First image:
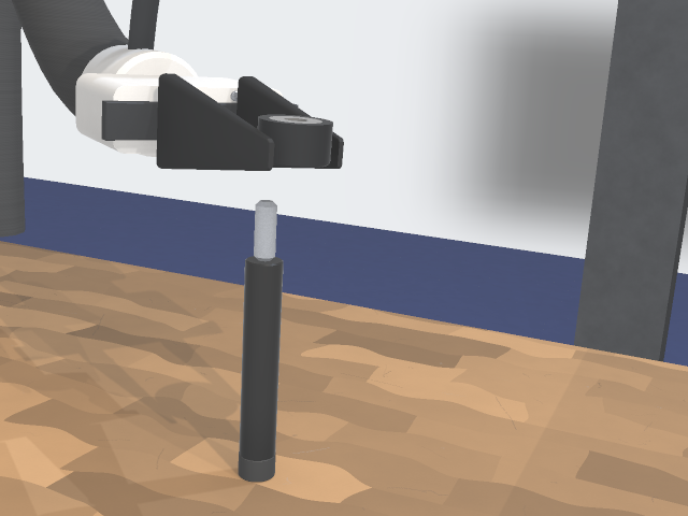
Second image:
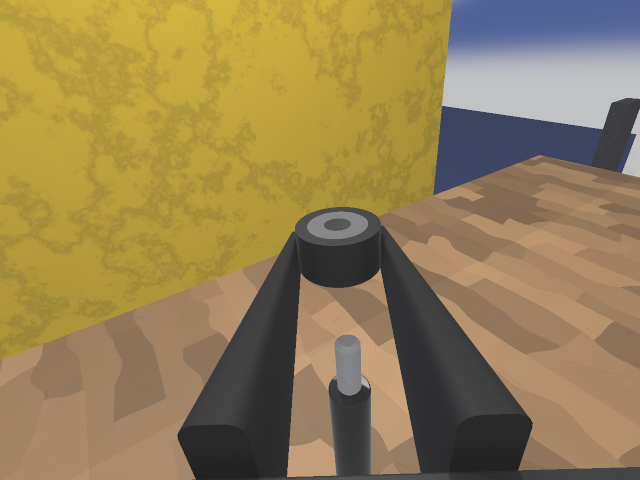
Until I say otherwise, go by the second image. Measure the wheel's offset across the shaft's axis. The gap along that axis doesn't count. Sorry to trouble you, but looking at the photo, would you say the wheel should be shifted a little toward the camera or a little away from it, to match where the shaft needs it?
toward
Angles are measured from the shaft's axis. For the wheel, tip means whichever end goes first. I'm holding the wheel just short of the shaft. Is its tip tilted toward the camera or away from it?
Toward the camera.
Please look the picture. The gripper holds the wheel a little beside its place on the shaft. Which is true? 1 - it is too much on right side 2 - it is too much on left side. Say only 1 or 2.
2
